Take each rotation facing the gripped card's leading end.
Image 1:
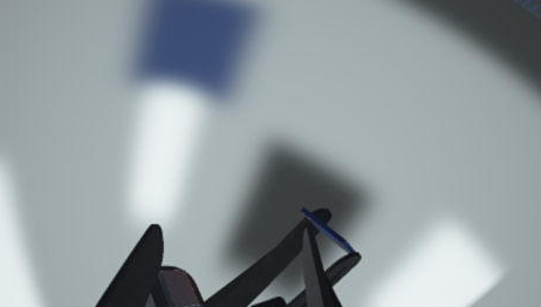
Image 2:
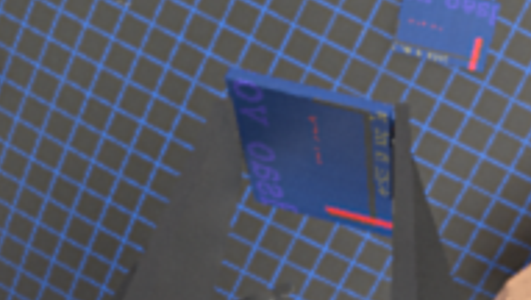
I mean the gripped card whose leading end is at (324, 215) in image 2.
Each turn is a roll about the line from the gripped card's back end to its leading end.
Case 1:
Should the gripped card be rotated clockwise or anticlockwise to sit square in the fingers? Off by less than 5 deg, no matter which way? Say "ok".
clockwise

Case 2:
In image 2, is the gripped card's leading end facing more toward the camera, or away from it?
away
